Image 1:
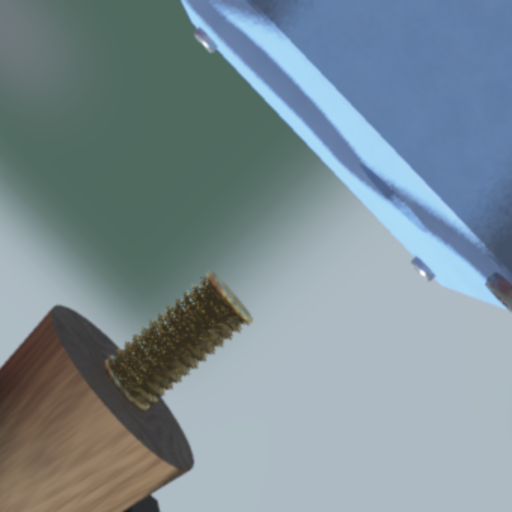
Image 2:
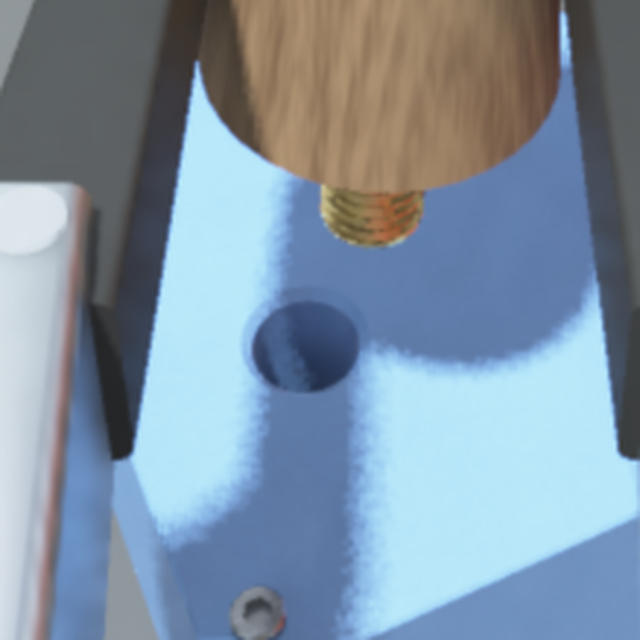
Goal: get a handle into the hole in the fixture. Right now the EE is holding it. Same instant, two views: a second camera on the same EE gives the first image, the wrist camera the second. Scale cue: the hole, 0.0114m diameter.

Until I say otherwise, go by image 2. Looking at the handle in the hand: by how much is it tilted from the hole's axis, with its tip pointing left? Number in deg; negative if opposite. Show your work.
Tip at [371, 209]
20 mm back along its center line: [380, 56]
If it were straight, that would be at [368, 56]
The difference has a component of 11.7 px right
At about 11.43 px/mm, that's 11.7 / 11.43 = 1.0 mm
Its rear end leans asin(1.0 / 20) = 3° that way, so its tip points left
Answer: +3

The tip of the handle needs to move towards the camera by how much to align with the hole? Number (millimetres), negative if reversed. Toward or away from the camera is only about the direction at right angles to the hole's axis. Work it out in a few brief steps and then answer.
Image 2: tip at [371, 209], hole at [305, 339]
Image 1: tip at [232, 295], hole at [392, 197]
Let g be the gap along the axis, d the offset away from image 2's camera, and s the offset to the right in image 2
s ≈ 7.1 mm
In image 2 it looks 11.1 mm out along the axis: 0.6 g + 0.8 d - 0.03 s = 11.1
In image 1 it looks 23.4 mm out along the axis: 1.0 g + 0.08 d - 0.04 s = 23.4
Solving: g = 24.0 mm, d = -3.9 mm
Answer: -3.9
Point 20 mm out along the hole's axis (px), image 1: [281, 298]
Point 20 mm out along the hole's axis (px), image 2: [297, 211]
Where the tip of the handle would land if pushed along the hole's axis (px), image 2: [375, 366]
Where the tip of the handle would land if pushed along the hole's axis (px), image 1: [370, 167]
